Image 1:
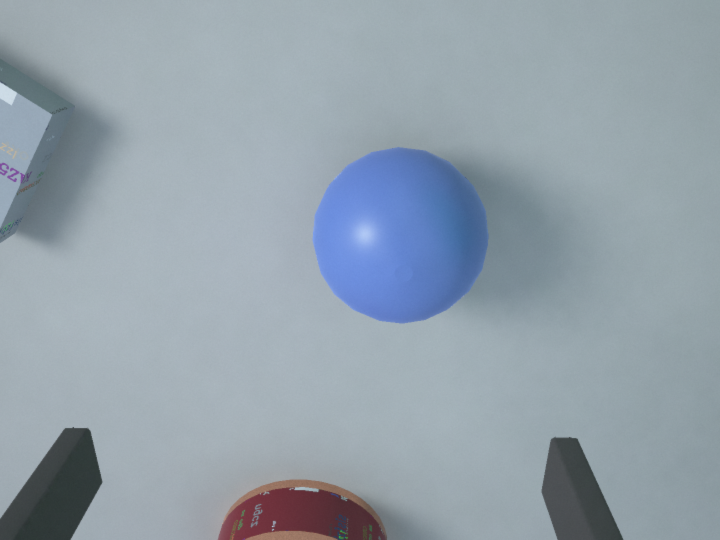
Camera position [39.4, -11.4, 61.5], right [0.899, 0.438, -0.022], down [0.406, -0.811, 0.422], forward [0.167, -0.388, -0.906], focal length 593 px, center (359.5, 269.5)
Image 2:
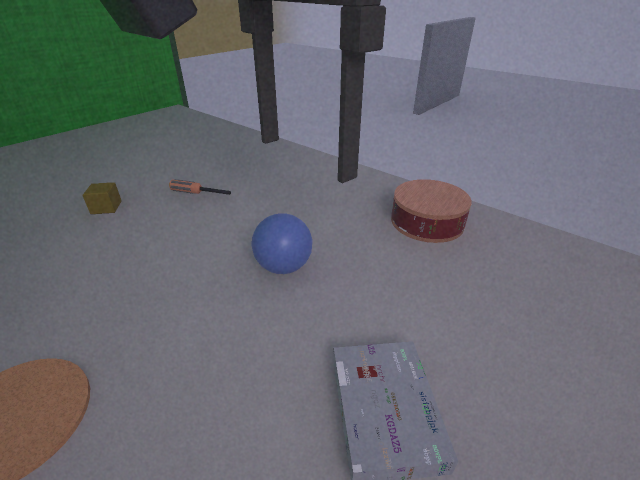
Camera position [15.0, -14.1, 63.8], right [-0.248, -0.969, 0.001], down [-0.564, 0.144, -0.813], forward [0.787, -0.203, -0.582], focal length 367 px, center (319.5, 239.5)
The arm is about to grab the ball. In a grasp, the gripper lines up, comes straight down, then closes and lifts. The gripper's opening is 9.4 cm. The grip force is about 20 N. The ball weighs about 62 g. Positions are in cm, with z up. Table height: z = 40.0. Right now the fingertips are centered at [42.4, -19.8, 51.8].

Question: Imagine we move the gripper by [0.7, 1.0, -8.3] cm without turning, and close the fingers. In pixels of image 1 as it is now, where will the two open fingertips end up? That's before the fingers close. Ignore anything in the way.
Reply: [232, 266] and [513, 270]

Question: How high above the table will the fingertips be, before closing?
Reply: 3.5 cm

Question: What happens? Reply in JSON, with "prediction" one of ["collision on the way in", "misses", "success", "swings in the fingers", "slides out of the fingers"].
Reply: {"prediction": "success"}

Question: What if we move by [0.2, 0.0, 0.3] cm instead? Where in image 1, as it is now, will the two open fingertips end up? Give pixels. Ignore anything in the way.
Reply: [102, 463] and [554, 473]

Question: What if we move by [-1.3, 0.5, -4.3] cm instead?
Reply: [125, 311] and [472, 317]
